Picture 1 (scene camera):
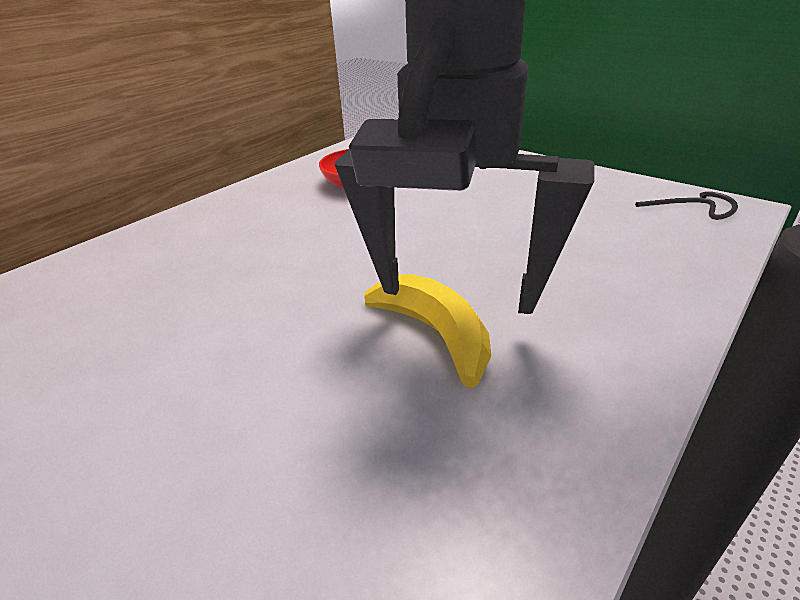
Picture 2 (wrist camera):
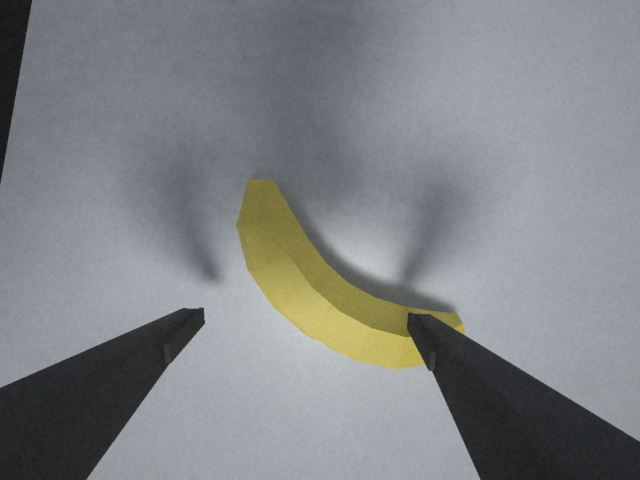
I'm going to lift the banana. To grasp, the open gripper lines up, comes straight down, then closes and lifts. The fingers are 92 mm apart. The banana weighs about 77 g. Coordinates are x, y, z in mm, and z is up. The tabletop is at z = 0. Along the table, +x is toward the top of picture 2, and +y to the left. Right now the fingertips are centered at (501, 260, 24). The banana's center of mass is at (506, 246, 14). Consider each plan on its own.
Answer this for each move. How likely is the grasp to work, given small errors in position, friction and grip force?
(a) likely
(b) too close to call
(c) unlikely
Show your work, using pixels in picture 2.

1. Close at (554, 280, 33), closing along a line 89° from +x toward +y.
Open fingertips: (133, 201) and (367, 204)
Their height above the table: 33 mm
Way in: clear.
Between the pads: nothing. They close 12 mm short of it.
Answer: c

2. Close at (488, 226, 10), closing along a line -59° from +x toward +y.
Open fingertips: (297, 368) and (457, 285)
Their height above the table: 10 mm
Way in: clear.
The fingers overlap it by 20 mm from their tips.
Width at the pads: 46 mm
Once gripped, the pads press on it about 10° from head-on.
Weight: about 77 g
Center of mass: (335, 298), 27 mm horizontally from the middle of where it's gripped
The pads can hold that.
Answer: a
